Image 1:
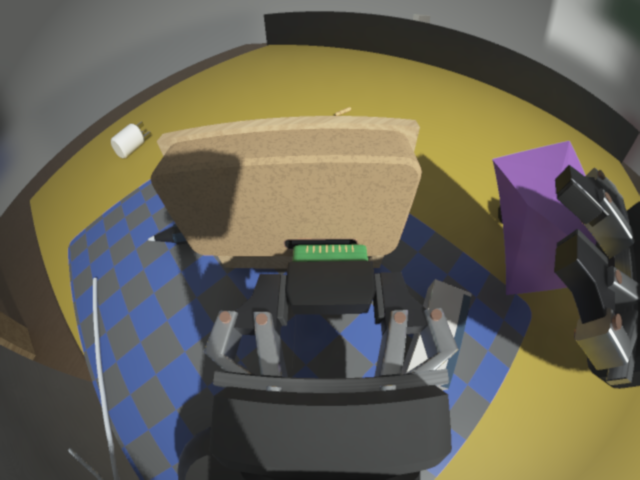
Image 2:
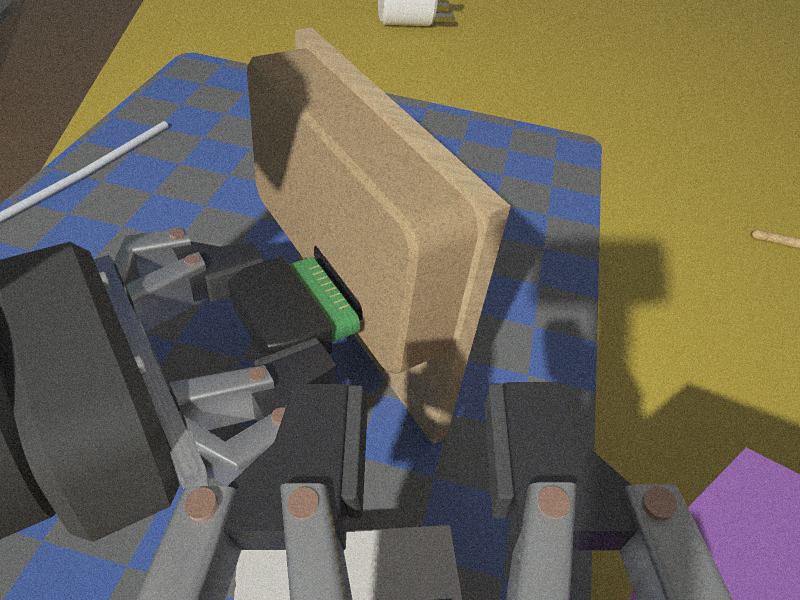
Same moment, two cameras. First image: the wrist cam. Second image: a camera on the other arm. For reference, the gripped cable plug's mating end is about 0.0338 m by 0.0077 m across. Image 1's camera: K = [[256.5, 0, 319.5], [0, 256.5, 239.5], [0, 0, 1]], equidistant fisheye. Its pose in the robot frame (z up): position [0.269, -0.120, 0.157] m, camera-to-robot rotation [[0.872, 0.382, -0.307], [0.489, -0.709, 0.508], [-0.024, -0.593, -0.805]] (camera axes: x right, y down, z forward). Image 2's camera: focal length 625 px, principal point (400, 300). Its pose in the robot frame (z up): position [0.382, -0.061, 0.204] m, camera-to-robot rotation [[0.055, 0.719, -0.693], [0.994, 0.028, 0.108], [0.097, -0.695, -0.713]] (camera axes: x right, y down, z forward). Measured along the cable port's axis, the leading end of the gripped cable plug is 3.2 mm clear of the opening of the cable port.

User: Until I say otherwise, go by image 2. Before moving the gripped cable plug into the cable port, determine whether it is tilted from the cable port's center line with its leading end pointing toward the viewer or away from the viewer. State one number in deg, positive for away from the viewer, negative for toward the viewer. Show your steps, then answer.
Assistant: Leading end at (334, 292)
20 mm back along its center line: (277, 313)
If it were straight, that would be at (277, 313)
The difference has a component of 0.1 px away from the viewer
At about 0.82 px/mm, that's 0.1 / 0.82 = 0.1 mm
Its tail end leans asin(0.1 / 20) = 0° that way
So: 0
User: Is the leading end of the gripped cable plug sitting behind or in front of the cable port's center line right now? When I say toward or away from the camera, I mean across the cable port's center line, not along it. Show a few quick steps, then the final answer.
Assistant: Image 2: leading end at (334, 292), cable port at (337, 281)
Image 1: leading end at (330, 249), cable port at (320, 244)
Let g be the gap along the axis, d the offset away from image 2's camera, and s the offset downward in image 2
s ≈ 3.1 mm
In image 2 it looks 1.9 mm out along the axis: 0.94 g + 0.35 d = 1.9
In image 1 it looks 4.4 mm across the axis (right is positive): -0.64 d + 0.77 s = 4.4
Solving: g = 3.2 mm, d = -3.1 mm
So: In front
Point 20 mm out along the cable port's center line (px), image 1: (320, 282)
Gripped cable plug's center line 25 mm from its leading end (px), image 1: (330, 299)
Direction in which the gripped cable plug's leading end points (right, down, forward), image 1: [0.01, -0.81, 0.59]
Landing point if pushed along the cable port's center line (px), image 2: (343, 289)
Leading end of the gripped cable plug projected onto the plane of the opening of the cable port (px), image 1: (329, 243)
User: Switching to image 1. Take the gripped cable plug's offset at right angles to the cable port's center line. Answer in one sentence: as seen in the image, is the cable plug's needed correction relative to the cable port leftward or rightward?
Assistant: Its needed correction is leftward.
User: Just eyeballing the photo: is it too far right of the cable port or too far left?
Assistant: It's too far right.
